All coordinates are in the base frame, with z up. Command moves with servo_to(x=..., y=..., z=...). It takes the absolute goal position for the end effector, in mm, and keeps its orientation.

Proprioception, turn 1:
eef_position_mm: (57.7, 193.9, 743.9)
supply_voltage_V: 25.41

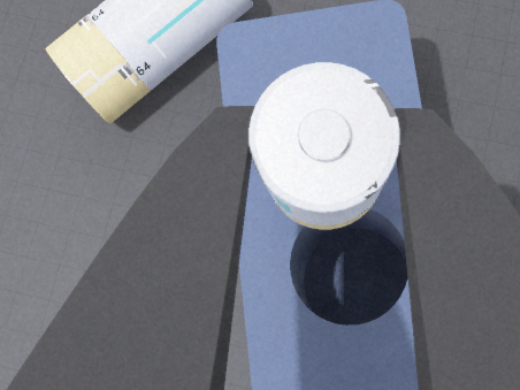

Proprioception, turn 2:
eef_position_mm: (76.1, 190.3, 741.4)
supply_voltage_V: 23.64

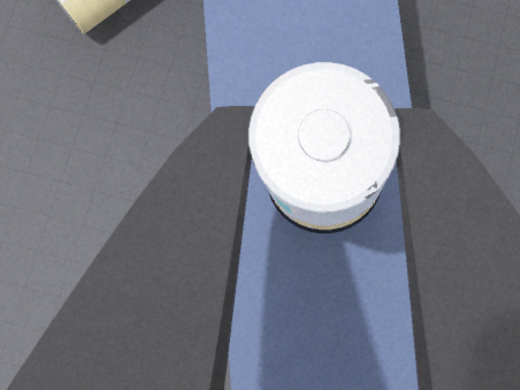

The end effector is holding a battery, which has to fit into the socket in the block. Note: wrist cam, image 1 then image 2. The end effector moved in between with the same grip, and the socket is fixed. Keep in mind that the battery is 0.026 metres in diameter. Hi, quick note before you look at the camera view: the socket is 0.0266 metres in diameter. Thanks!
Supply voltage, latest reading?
23.64 V
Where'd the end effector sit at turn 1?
(57.7, 193.9, 743.9)
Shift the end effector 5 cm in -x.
servo_to(x=26.1, y=190.3, z=741.4)
